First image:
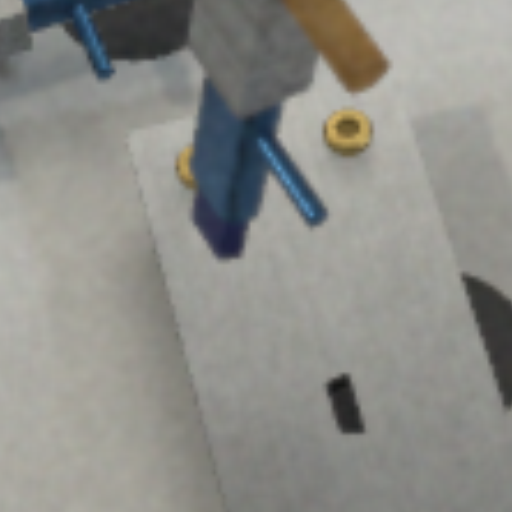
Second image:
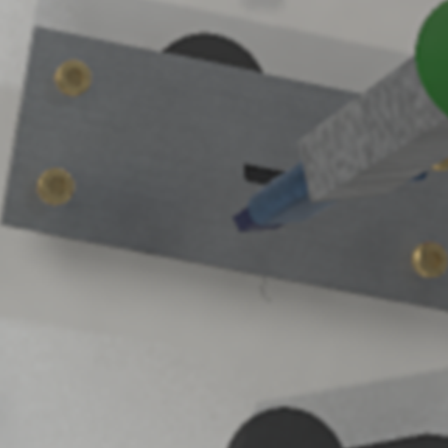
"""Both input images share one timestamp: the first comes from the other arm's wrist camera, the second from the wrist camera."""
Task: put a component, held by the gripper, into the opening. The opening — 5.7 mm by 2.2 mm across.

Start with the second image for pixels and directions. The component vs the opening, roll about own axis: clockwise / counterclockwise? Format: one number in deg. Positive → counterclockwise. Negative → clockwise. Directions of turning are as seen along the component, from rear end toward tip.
17
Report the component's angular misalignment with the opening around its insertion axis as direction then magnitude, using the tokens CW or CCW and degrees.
CCW 17
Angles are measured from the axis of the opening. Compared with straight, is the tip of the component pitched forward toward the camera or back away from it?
The tip is pitched forward toward the camera.
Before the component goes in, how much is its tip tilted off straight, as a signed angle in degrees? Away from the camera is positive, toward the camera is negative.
-4°
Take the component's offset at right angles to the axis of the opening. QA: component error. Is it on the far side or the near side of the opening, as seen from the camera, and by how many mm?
Near side, 9.7 mm
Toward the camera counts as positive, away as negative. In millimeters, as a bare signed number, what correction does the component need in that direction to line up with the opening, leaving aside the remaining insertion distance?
-9.7
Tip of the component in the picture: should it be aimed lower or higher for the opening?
higher
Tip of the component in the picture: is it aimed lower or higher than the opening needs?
lower
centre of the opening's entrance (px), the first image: (344, 405)
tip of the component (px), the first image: (214, 235)
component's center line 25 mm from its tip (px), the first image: (252, 45)
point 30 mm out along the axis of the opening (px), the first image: (341, 221)
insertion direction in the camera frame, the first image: [0.08, 0.50, 0.86]
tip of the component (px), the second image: (256, 222)
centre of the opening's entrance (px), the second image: (264, 176)
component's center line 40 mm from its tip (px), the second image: (423, 113)
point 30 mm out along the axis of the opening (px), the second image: (362, 147)
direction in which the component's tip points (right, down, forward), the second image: [-0.18, 0.35, 0.92]
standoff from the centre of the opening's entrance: 20.3 mm
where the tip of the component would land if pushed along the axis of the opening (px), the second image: (200, 234)
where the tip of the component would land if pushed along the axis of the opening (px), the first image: (226, 357)
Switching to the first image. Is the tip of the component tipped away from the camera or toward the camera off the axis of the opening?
toward
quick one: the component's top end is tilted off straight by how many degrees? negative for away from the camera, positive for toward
-2°
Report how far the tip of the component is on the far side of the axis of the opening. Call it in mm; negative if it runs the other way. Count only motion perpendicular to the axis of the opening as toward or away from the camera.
5.1
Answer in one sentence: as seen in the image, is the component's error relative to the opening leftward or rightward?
Its error is leftward.
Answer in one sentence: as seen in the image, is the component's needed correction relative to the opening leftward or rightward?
Its needed correction is rightward.
